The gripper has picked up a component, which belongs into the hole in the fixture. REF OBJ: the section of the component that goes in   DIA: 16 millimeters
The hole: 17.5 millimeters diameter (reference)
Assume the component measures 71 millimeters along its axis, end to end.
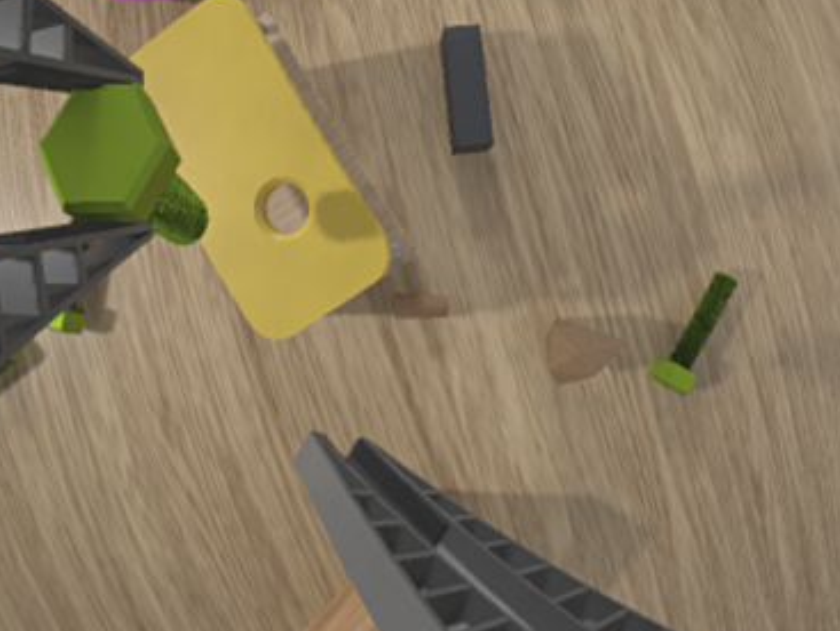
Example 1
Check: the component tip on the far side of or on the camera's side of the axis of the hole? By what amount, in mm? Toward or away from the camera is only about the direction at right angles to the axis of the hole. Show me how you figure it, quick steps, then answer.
Tip at (184, 219), hole at (283, 208)
Gap along the axis ≈ 34.3 mm
Pushed straight in, it lands at (229, 217)
Its miss has a component of 54.7 px away from the camera
Scale that way ≈ 2.72 px/mm
Offset = 54.7 / 2.72 = 20.1 mm
Answer: Far side, 20.1 mm
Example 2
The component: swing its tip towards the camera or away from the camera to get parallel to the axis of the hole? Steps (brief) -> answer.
Tip at (184, 219)
50 mm back along its center line: (131, 174)
If it were straight, that would be at (87, 224)
The difference has a component of 40.3 px towards the camera
At about 3.59 px/mm, that's 40.3 / 3.59 = 11.2 mm
Its back end leans asin(11.2 / 50) = 13° that way, so its tip points away from the camera
Answer: Towards
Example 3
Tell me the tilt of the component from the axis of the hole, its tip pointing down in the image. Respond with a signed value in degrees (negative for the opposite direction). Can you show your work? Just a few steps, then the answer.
Tip at (184, 219)
50 mm back along its center line: (131, 174)
If it were straight, that would be at (87, 224)
The difference has a component of 48.2 px up in the image
At about 4.64 px/mm, that's 48.2 / 4.64 = 10.4 mm
Its back end leans asin(10.4 / 50) = 12° that way, so its tip points down in the image
Answer: 12
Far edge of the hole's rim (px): (259, 210)
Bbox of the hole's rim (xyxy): [259, 182, 307, 235]
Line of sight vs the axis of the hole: 18°
